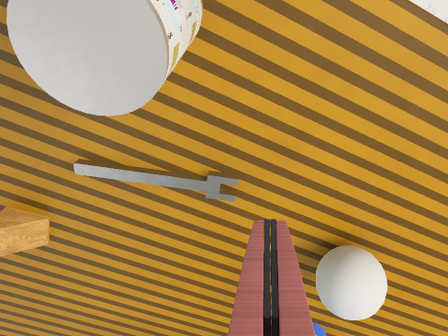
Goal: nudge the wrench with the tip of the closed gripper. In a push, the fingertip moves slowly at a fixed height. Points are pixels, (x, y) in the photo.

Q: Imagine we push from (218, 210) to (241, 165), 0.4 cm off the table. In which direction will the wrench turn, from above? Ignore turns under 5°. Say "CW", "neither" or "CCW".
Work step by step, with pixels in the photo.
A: In the photo, it goes mostly up.
The center of mass is at (165, 178).
The push's line passes right of the center of mass.
Pushing up, right of the center of mass, turns it counterclockwise.
Answer: CCW
